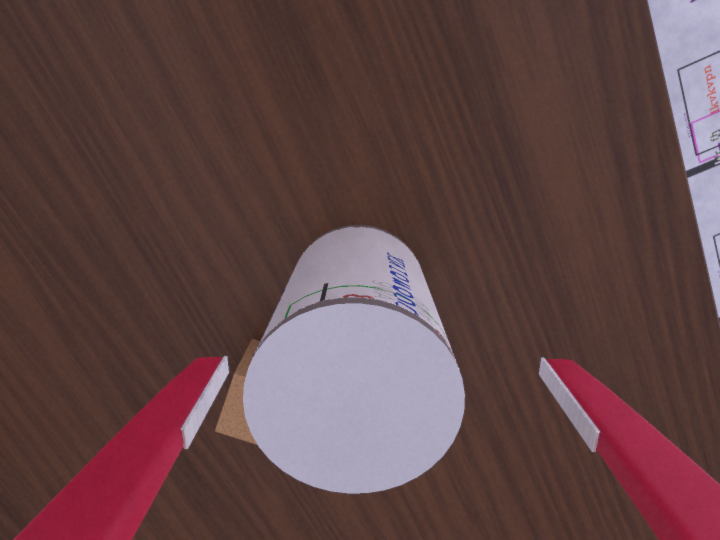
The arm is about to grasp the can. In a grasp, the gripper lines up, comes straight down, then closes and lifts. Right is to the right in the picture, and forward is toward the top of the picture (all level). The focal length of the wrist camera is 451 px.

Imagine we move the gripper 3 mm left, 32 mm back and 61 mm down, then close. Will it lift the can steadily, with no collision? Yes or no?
No
